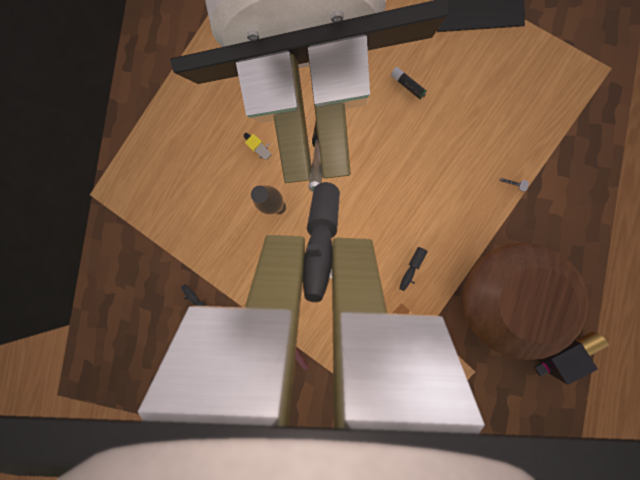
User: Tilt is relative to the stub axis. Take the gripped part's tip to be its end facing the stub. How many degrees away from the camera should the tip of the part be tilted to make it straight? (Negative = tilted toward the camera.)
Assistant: 5°

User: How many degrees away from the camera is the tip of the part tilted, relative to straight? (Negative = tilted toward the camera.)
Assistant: -5°

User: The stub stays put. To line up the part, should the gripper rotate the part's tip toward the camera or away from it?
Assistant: Rotate the tip 5° away from the camera.

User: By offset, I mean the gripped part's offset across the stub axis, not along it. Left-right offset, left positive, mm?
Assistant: -5 mm

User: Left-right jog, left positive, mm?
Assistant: 5 mm

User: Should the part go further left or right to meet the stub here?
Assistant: left

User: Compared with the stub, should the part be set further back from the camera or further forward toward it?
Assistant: Further back

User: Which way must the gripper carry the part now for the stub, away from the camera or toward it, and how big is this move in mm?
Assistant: Away from the camera, 2 mm.

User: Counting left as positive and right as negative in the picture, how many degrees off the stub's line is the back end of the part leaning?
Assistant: 2°
